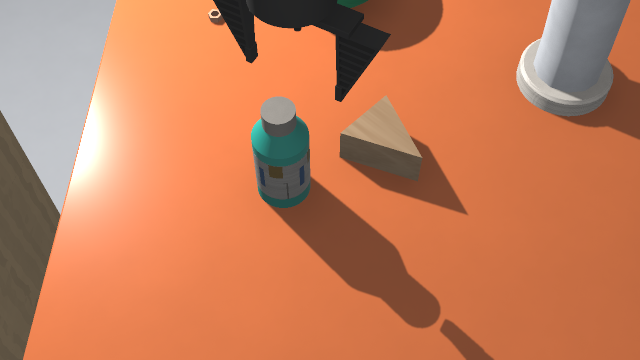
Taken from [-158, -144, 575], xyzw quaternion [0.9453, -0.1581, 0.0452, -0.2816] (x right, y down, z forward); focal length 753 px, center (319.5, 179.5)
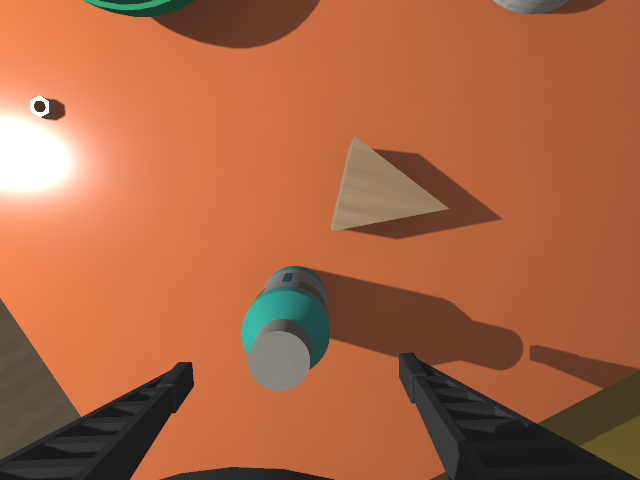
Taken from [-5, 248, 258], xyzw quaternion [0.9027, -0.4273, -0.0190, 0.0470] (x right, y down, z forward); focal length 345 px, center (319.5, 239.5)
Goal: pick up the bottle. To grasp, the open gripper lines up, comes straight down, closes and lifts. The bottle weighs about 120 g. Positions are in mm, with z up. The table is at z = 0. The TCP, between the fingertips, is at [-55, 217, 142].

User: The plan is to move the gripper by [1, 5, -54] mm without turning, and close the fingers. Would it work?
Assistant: No.

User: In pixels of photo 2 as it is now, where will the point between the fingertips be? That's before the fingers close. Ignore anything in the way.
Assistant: [297, 311]

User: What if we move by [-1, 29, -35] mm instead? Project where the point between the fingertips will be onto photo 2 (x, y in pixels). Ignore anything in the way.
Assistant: [248, 295]

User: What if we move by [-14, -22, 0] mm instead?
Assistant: [319, 437]
